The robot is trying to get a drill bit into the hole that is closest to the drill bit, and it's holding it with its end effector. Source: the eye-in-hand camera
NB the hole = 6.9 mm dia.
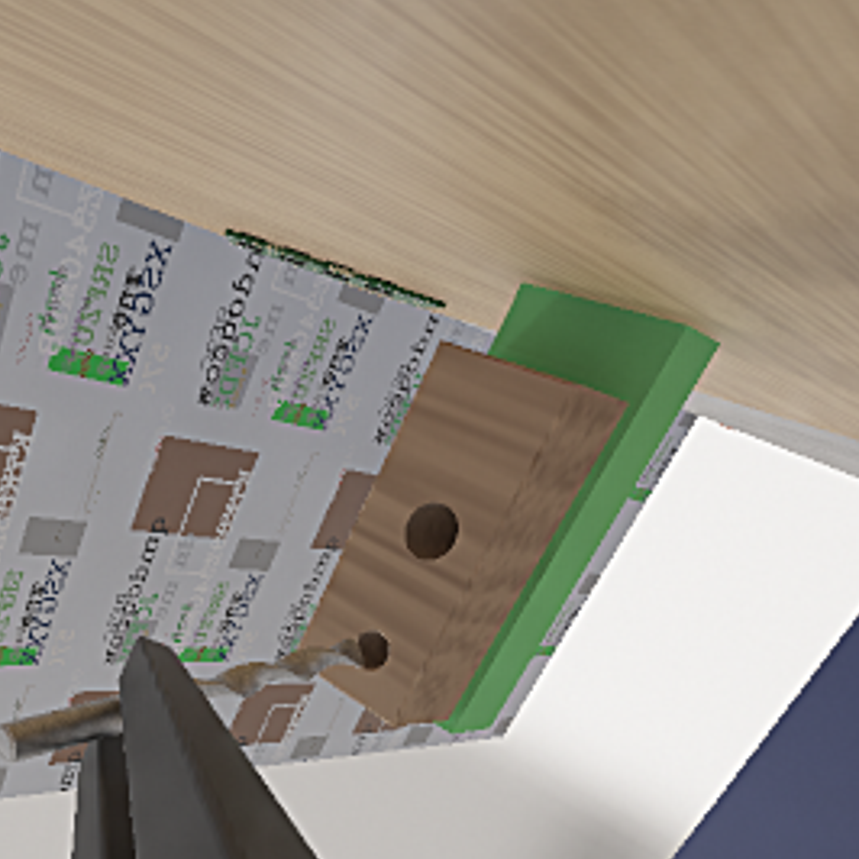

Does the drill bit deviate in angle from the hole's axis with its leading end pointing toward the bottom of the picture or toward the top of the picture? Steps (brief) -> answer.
Leading end at (354, 652)
50 mm back along its center line: (133, 710)
If it were straight, that would be at (151, 659)
The difference has a component of 50.6 px toward the bottom of the picture
At about 6.92 px/mm, that's 50.6 / 6.92 = 7.3 mm
Its rear end leans asin(7.3 / 50) = 8° that way, so its leading end points toward the top of the picture
Answer: up

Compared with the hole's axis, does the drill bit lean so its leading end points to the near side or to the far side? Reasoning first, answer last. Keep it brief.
Leading end at (354, 652)
50 mm back along its center line: (133, 710)
If it were straight, that would be at (151, 659)
The difference has a component of 24.0 px to the far side
At about 4.83 px/mm, that's 24.0 / 4.83 = 5.0 mm
Its rear end leans asin(5.0 / 50) = 6° that way, so its leading end points to the near side
Answer: near side

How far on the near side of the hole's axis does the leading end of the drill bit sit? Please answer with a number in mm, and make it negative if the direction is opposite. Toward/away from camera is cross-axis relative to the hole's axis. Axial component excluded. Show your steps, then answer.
Leading end at (354, 652), hole at (370, 650)
Gap along the axis ≈ 6.6 mm
Pushed straight in, it lands at (375, 651)
Its miss has a component of 5.1 px to the near side
Scale that way ≈ 4.96 px/mm
Offset = 5.1 / 4.96 = 1.0 mm
Answer: 1.0
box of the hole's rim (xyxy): [354, 631, 387, 669]
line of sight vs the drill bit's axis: 40°
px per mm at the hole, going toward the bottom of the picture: 5.5
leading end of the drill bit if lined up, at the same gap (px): (349, 651)
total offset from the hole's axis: 1.1 mm
